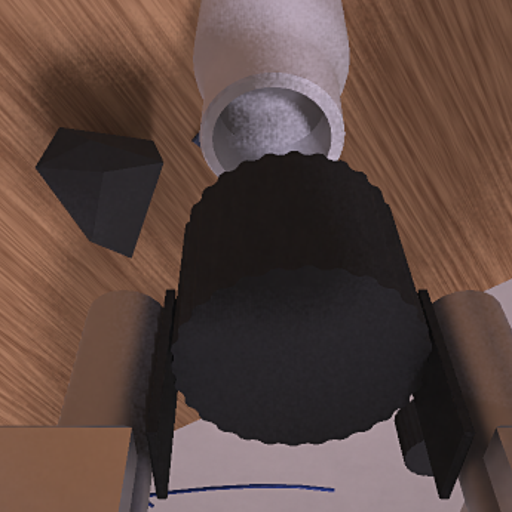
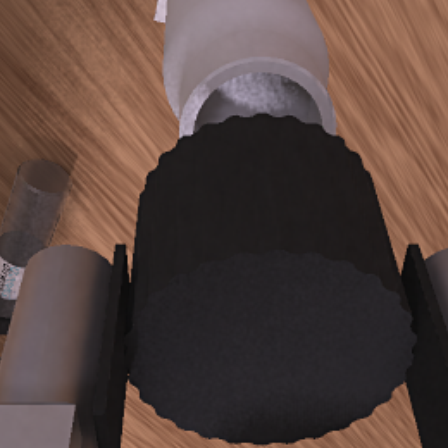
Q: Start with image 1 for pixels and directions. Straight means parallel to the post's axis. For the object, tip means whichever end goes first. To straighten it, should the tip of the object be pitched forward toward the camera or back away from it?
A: The tip should be pitched forward toward the camera.
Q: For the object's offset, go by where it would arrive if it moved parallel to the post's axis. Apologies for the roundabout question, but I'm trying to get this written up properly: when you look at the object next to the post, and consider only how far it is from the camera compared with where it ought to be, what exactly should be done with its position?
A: Move it closer to the camera
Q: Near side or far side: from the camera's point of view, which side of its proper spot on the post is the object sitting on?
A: Far side
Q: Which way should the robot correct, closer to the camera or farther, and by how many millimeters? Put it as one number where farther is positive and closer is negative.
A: -0.7 mm
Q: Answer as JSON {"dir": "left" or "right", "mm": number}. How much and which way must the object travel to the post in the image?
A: {"dir": "left", "mm": 2.6}
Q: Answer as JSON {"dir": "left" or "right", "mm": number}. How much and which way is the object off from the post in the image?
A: {"dir": "right", "mm": 2.6}
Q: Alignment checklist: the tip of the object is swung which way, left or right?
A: left
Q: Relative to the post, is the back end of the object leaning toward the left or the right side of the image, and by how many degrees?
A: Toward the right side, 2 degrees
